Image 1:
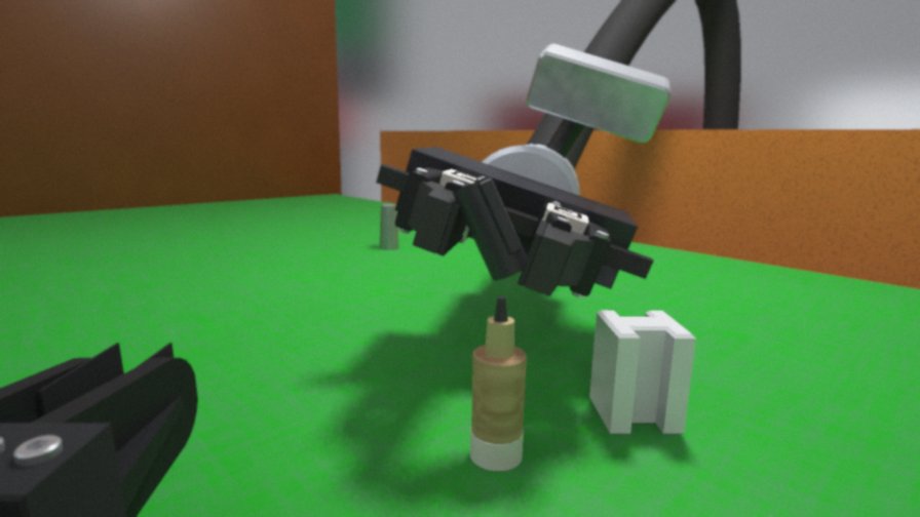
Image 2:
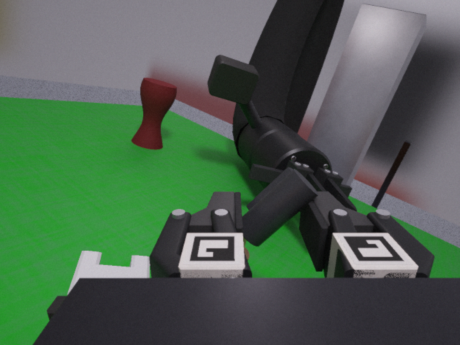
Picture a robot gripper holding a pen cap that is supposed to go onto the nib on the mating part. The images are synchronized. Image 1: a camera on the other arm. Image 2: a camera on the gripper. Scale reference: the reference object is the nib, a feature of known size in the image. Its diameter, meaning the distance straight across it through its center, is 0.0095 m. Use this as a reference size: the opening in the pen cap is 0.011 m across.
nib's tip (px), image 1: [501, 297]
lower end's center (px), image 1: [511, 272]
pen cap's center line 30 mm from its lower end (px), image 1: [475, 193]
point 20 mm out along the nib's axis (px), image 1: [504, 235]
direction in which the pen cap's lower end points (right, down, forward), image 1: [0.42, 0.90, 0.10]
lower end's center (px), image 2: [248, 233]
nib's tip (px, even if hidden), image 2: [245, 219]
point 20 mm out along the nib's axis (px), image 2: [258, 183]
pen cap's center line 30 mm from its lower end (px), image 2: [299, 187]
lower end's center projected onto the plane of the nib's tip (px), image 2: [245, 240]
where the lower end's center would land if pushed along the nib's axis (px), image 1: [510, 282]

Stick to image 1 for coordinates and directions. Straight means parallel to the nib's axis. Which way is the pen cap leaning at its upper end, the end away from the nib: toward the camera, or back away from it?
Back away from it

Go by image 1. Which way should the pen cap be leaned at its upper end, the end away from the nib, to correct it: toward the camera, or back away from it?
Toward the camera

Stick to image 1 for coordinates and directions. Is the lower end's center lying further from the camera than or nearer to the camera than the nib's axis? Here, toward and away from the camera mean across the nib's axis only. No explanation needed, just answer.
further

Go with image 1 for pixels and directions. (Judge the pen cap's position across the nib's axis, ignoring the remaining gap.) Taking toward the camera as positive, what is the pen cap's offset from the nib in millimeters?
-18.8 mm

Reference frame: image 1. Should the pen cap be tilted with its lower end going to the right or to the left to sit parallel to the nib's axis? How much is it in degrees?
left, 26°

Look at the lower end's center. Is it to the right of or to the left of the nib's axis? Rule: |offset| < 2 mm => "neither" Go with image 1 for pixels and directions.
right

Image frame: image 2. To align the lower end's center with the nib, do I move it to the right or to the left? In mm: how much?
left, 3.5 mm
